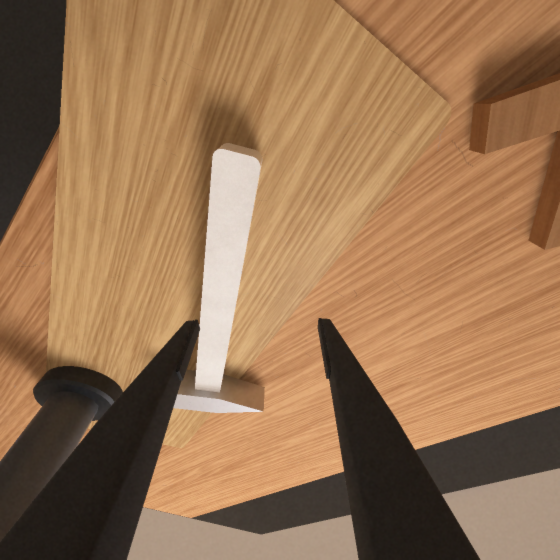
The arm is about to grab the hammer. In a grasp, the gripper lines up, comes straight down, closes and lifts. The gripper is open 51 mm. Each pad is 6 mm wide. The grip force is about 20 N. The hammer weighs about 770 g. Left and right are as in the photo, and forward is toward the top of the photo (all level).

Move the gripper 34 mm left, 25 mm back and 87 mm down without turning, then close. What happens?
It swings in the fingers, since they grip too far from its center of mass.

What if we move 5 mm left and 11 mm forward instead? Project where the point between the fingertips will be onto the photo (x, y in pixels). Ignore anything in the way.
(244, 303)

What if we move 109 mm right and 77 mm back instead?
(444, 412)

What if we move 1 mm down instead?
(258, 321)

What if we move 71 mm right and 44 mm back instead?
(395, 381)
